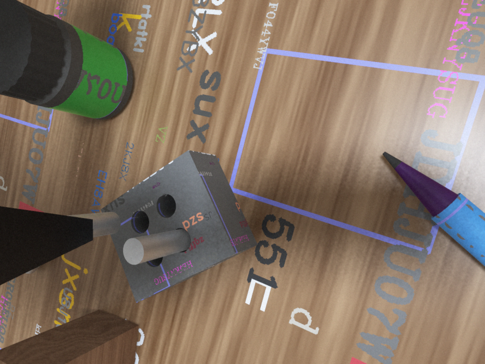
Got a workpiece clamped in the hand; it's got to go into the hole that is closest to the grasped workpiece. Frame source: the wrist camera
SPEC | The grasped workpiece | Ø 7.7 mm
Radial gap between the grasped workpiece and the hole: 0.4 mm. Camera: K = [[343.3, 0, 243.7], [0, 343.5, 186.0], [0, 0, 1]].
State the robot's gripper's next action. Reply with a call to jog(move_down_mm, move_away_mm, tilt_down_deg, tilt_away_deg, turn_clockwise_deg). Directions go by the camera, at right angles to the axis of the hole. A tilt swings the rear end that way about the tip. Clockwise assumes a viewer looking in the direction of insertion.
jog(0.9, -2.3, 0, 6, 0)
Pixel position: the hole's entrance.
x=139, y=222
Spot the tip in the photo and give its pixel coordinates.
x=111, y=222
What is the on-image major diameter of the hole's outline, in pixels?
23
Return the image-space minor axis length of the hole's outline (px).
18
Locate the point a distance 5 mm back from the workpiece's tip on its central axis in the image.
x=101, y=224
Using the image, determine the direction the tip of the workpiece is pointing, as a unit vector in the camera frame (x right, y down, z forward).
[0.31, 0.01, 0.95]
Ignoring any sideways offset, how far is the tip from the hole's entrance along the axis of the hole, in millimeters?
11.5 mm
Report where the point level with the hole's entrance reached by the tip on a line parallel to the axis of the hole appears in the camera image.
x=134, y=220
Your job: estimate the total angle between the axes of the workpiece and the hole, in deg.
6.1
